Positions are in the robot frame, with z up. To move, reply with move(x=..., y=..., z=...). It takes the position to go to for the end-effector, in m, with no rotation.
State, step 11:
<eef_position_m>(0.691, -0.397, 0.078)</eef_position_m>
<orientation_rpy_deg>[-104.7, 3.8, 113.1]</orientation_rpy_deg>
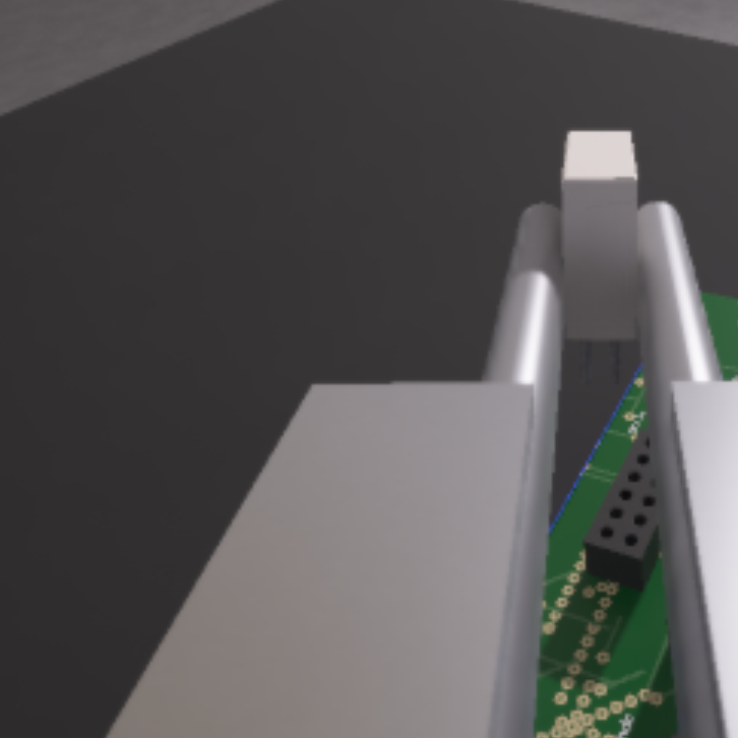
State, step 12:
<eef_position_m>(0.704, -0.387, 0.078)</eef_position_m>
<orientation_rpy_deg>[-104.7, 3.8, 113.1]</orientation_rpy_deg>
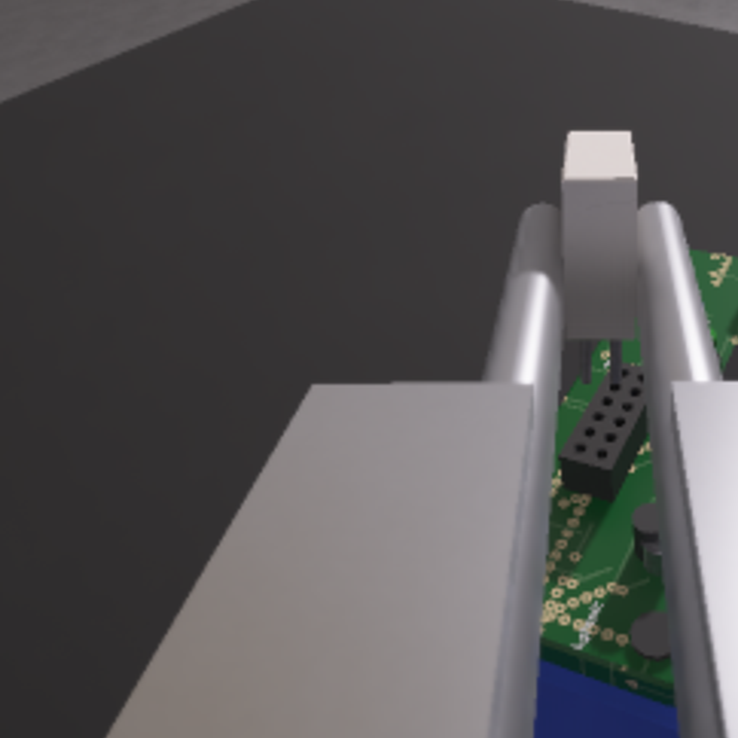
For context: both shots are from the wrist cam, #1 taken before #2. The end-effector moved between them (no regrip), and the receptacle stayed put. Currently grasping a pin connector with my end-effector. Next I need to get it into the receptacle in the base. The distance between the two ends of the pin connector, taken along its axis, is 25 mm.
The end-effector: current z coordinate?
0.078
